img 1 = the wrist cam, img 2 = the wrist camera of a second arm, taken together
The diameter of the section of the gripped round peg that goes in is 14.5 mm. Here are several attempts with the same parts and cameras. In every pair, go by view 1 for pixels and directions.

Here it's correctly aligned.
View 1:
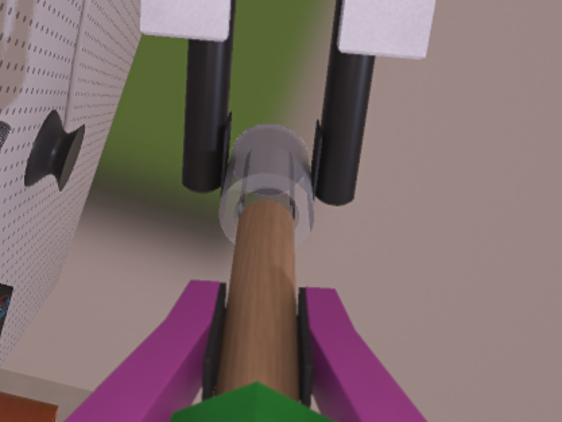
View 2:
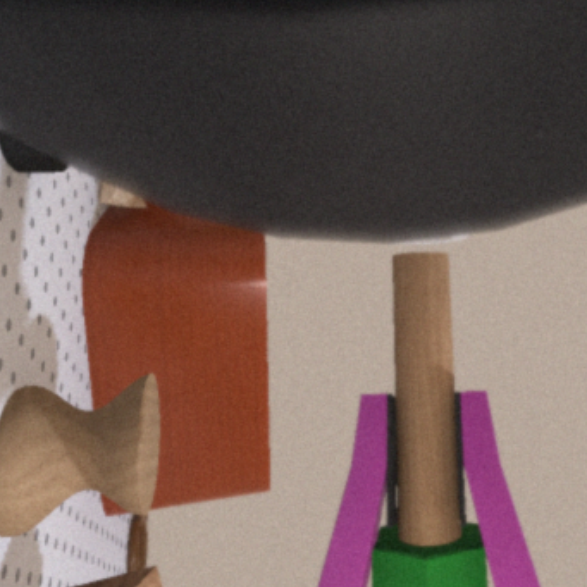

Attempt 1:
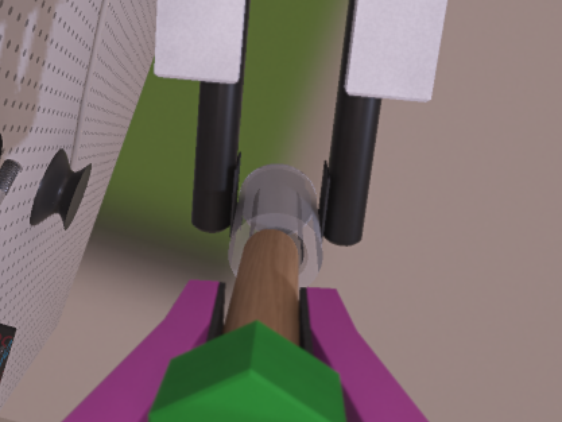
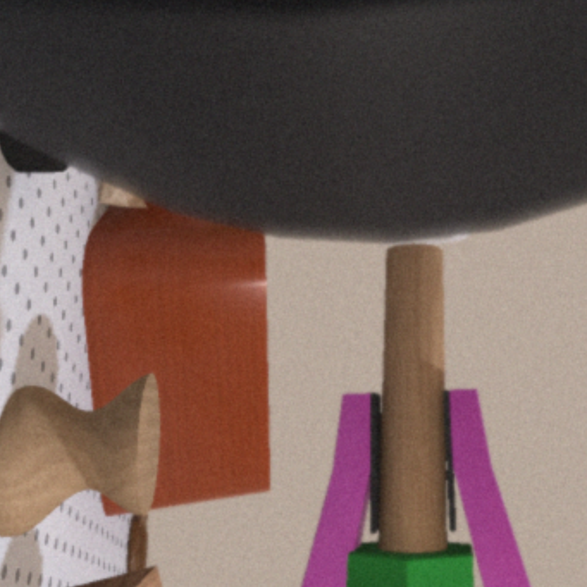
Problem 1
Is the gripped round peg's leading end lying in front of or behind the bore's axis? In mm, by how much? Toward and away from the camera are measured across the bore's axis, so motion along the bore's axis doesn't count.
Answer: 2 mm in front
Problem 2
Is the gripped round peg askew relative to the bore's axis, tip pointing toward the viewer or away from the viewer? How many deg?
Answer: 10° away
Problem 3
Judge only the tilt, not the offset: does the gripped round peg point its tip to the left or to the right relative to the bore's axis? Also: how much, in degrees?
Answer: 1° right
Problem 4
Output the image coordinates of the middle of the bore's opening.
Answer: (275, 255)
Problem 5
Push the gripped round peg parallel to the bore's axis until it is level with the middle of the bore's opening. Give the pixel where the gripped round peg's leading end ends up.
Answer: (270, 248)

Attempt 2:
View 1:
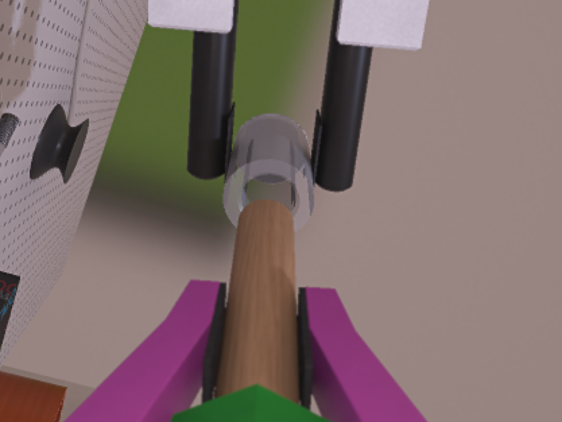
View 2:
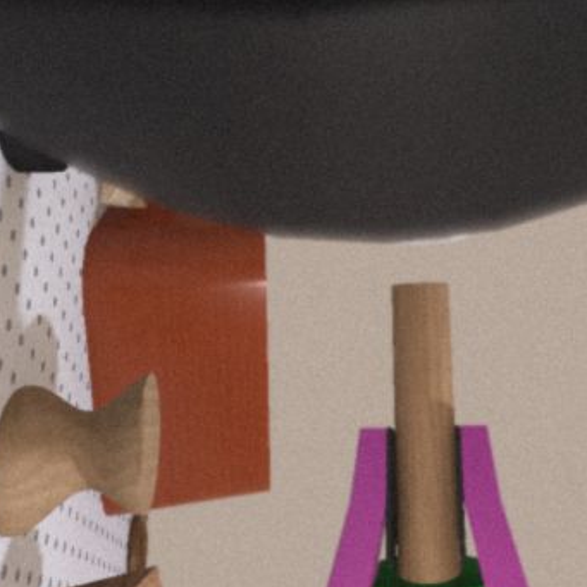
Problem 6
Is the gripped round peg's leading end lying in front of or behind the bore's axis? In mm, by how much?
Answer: 0 mm
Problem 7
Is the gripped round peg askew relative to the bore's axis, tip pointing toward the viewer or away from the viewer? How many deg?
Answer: 0°
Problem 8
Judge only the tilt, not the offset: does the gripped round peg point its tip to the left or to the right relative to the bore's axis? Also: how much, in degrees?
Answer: 0°
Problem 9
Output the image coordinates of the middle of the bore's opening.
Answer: (268, 200)
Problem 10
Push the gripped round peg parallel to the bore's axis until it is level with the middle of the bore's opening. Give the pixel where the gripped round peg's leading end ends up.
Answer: (267, 200)

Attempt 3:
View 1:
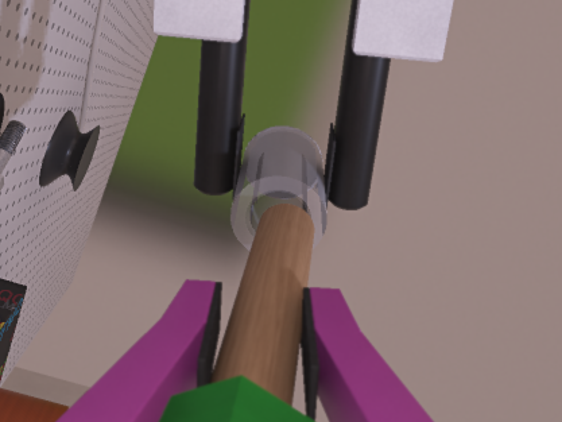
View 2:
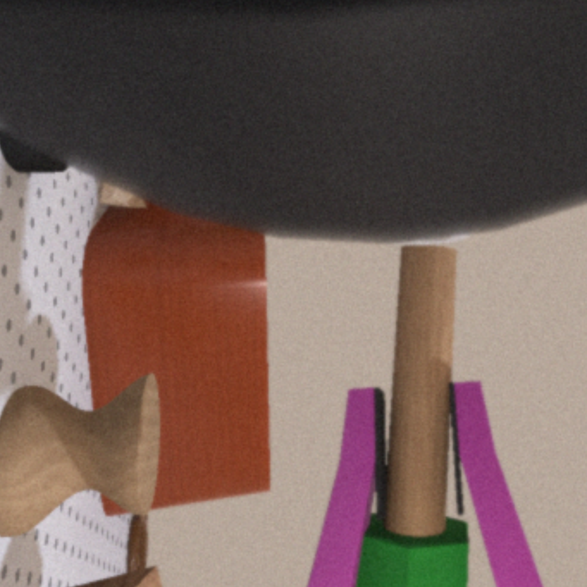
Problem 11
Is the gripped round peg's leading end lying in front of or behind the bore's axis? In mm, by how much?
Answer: 1 mm behind
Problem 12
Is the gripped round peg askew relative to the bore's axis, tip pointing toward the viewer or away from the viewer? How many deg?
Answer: 1° away
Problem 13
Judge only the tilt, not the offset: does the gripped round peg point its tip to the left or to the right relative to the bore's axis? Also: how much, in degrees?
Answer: 5° right
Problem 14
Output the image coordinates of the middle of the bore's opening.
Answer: (278, 219)
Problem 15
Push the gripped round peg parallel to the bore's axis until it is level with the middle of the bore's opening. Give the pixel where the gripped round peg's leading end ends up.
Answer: (286, 222)

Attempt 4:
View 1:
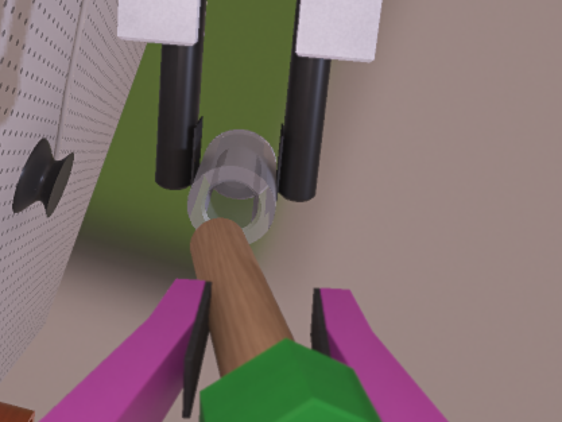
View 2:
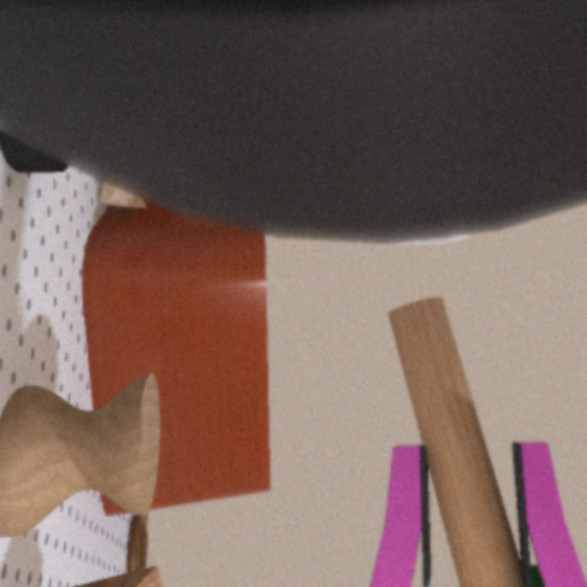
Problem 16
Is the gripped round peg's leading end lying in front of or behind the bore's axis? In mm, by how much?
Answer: 3 mm behind
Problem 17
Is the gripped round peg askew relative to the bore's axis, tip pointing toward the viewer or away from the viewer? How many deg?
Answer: 7° away
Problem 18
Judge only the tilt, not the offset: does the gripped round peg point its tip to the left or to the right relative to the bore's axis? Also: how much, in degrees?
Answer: 14° left
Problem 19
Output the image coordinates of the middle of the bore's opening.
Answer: (231, 207)
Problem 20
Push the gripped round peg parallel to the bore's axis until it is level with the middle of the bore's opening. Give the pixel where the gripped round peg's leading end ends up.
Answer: (224, 215)

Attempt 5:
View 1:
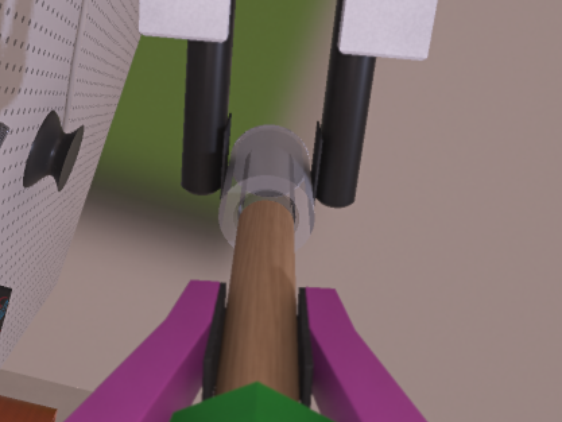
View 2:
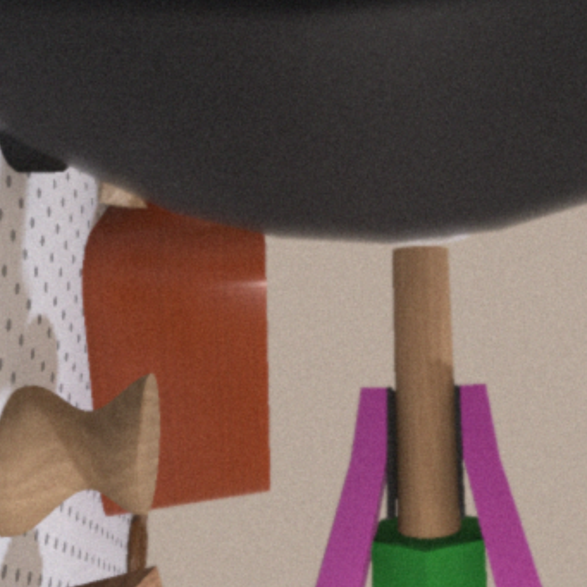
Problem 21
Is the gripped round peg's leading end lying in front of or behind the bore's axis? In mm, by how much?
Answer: 0 mm
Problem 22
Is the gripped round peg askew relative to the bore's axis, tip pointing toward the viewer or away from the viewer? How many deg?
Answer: 0°
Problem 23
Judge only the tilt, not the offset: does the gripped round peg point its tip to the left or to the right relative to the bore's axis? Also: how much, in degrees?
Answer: 0°
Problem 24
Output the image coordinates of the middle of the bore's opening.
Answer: (266, 218)
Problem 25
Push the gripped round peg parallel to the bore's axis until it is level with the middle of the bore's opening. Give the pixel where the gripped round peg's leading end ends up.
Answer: (266, 218)
